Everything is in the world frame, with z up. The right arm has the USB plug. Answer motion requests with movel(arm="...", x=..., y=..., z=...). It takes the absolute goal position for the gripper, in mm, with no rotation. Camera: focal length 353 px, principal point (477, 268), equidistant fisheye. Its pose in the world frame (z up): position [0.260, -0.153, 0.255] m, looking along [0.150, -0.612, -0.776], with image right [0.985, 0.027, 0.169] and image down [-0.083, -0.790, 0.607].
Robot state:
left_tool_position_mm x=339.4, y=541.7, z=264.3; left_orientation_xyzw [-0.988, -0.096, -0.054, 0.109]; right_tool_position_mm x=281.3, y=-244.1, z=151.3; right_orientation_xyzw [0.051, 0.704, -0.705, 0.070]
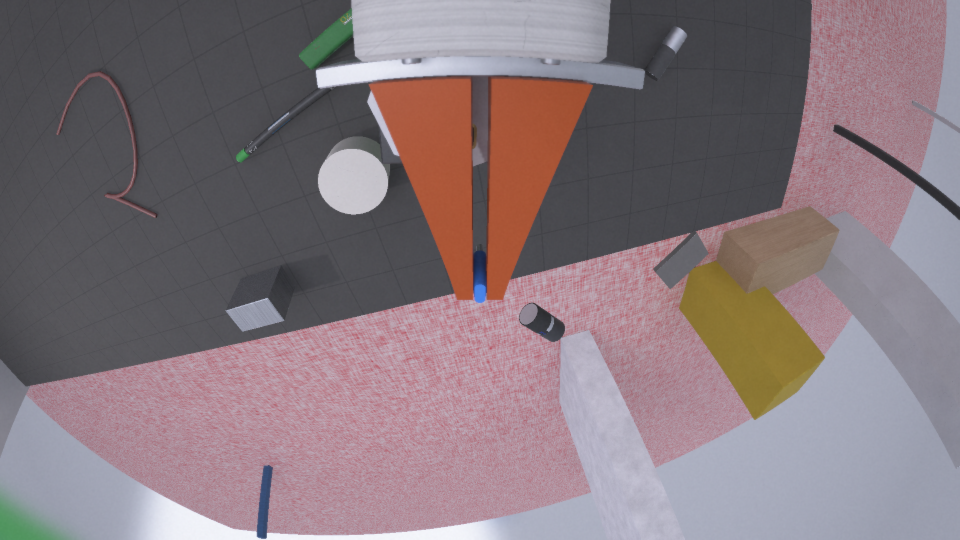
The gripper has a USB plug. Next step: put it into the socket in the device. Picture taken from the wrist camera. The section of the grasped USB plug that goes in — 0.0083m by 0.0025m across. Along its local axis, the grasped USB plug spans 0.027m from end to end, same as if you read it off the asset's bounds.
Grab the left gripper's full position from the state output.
x=339.4, y=541.7, z=264.3
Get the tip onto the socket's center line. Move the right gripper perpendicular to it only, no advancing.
movel(arm="right", x=276.4, y=-196.5, z=150.5)
